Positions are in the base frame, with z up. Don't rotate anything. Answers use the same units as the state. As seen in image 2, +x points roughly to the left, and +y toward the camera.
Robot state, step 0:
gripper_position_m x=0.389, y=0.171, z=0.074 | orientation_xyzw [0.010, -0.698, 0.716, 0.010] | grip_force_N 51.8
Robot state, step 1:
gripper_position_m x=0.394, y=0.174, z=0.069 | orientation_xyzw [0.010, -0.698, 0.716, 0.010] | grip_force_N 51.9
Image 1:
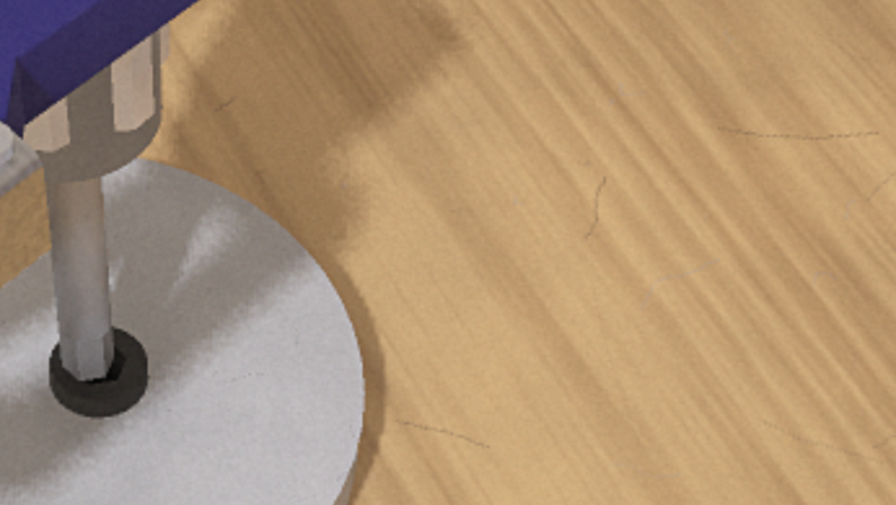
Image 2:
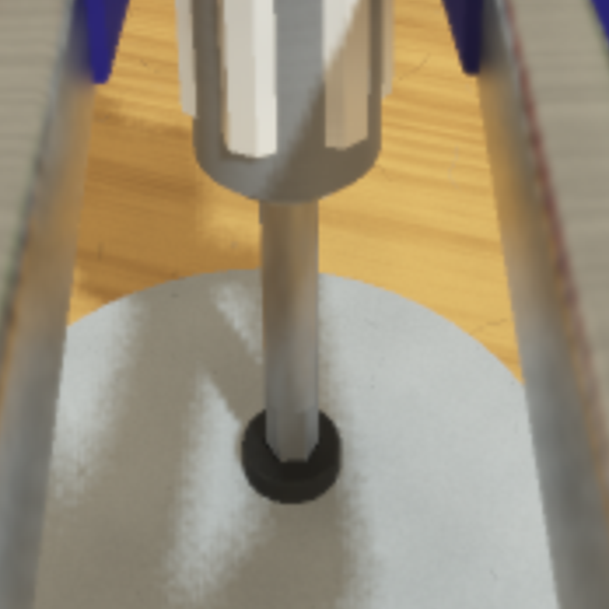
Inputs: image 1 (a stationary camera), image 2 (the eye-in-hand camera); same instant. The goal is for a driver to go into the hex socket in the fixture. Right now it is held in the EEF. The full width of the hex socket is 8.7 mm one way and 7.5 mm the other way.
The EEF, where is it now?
x=0.394, y=0.174, z=0.069
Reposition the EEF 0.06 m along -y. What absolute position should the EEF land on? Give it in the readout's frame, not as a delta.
x=0.394, y=0.114, z=0.069
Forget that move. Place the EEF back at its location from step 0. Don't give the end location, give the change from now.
x=-0.005, y=-0.003, z=0.005
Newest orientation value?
[0.010, -0.698, 0.716, 0.010]
